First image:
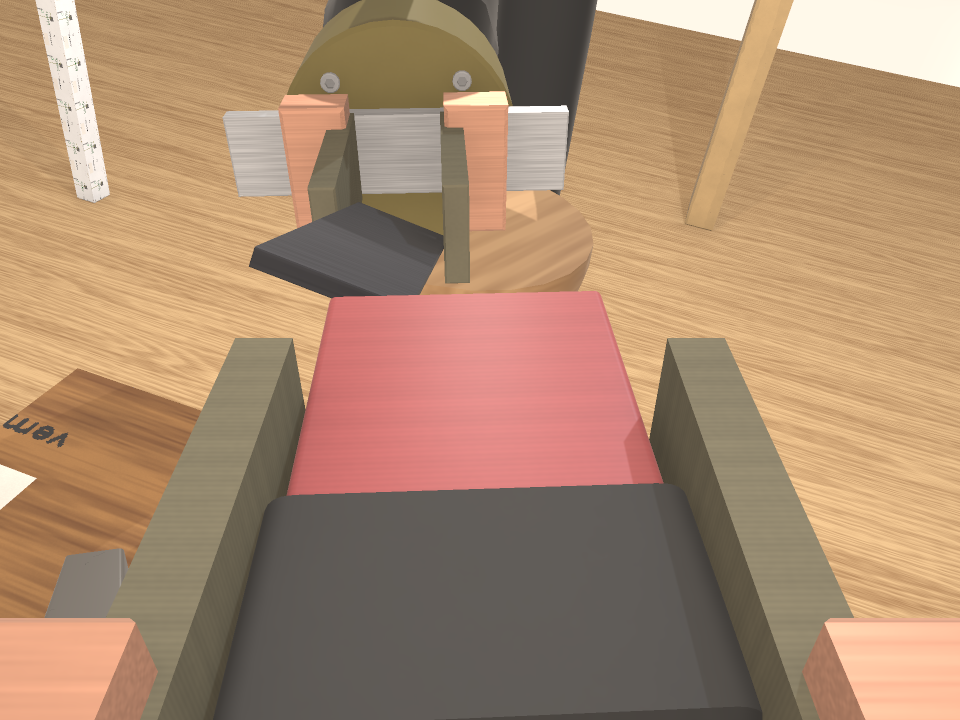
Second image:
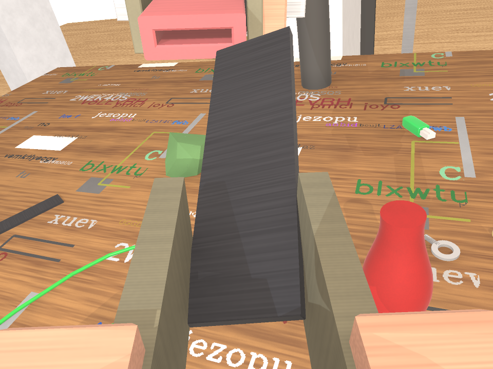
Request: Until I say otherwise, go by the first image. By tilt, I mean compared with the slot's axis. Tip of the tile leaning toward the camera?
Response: Yes
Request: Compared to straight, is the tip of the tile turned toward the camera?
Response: Yes
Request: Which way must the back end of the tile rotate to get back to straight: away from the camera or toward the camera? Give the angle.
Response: Toward the camera, 19.4°
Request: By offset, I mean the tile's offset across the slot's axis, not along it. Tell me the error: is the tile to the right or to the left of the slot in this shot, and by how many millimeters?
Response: To the left, 18.8 millimeters
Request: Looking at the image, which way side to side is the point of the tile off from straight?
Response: Left
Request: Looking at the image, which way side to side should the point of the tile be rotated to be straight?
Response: Right
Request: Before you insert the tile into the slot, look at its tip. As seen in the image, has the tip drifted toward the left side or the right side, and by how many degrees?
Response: The left side, 6.6 degrees
